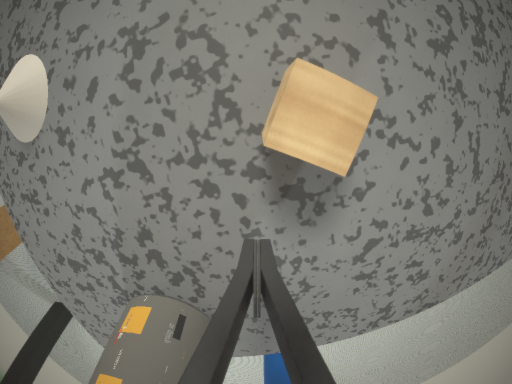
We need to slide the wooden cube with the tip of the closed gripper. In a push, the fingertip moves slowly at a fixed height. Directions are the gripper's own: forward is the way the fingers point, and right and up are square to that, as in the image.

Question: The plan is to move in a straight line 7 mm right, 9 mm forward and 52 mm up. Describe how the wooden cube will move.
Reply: It slides, and turns clockwise by about 25° (seen from above).

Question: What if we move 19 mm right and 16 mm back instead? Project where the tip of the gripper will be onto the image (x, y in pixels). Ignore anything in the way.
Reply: [303, 279]

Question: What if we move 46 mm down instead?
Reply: [257, 303]

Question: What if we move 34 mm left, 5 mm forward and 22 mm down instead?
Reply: [194, 271]
